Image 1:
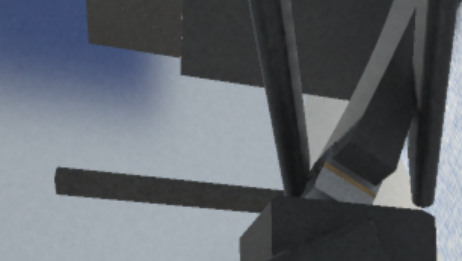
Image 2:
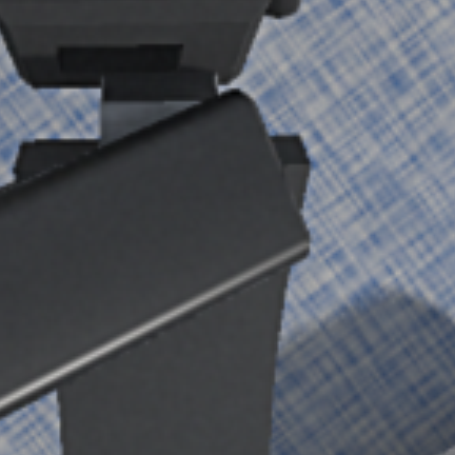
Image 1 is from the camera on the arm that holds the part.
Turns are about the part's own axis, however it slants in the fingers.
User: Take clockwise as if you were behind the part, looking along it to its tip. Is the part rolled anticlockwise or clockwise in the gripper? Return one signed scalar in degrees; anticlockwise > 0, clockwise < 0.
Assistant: +27
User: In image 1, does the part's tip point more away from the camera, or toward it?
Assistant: Toward
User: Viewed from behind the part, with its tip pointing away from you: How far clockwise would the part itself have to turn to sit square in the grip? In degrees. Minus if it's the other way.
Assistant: +27
